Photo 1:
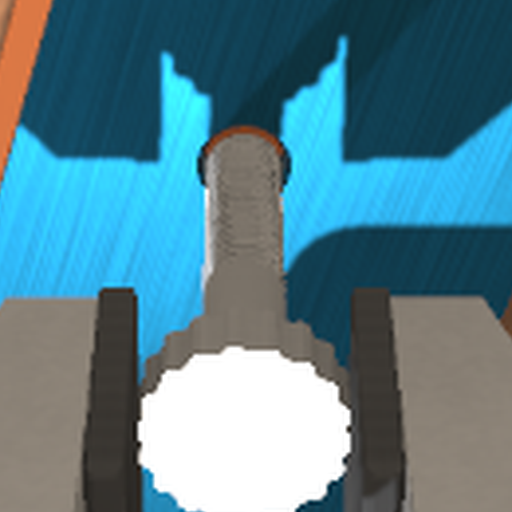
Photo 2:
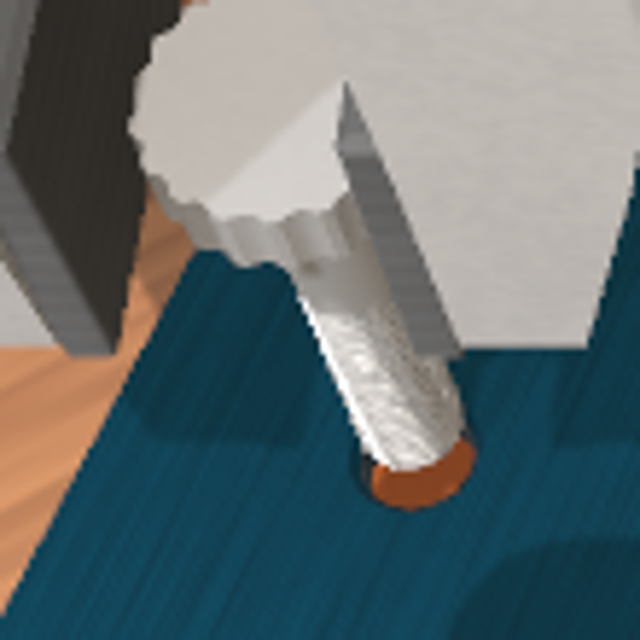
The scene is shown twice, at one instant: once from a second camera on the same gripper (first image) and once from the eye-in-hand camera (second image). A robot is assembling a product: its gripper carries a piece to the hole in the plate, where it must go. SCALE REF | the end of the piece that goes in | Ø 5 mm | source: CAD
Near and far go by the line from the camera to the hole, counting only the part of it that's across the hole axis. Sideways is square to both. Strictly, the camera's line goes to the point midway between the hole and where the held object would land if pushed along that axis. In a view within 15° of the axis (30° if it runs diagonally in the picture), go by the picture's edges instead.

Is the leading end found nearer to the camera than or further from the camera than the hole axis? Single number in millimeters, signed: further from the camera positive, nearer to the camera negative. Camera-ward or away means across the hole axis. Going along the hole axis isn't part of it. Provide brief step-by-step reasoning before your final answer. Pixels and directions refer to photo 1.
Photo 1: leading end at [243, 164], hole at [244, 166]
Photo 2: leading end at [412, 425], hole at [415, 451]
Let g be the gap along the axis, d the offset away from photo 1's camera, and s the offset to the right in photo 1
s ≈ 0.0 mm
In photo 1 it looks -0.1 mm out along the axis: 0.5 g + 0.86 d = -0.1
In photo 2 it looks 1.2 mm out along the axis: 0.48 g - 0.79 d - 0.38 s = 1.2
Solving: g = 1.2 mm, d = -0.8 mm
Answer: -0.8

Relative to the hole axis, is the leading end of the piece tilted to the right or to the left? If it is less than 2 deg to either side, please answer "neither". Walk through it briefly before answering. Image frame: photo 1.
Leading end at [243, 164]
20 mm back along its center line: [243, 338]
If it were straight, that would be at [243, 338]
The difference has a component of 0.0 px to the left
At about 17.19 px/mm, that's 0.0 / 17.19 = 0.0 mm
Its tail end leans asin(0.0 / 20) = 0° that way
Answer: neither

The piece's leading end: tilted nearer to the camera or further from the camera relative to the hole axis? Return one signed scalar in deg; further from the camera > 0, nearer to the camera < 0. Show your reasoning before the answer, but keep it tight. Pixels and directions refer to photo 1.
If it were straight, the piece would be seen about 30° from end-on
It's seen about 30° from end-on
Its tail end leans 30 - 30 = 0°
Answer: 0
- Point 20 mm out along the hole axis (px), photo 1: [244, 337]
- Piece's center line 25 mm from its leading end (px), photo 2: [303, 152]
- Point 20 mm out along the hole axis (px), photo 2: [331, 244]
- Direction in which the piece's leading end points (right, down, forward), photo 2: [0.00, 0.55, 0.84]
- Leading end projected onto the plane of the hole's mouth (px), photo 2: [417, 436]
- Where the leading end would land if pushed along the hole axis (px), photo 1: [243, 155]
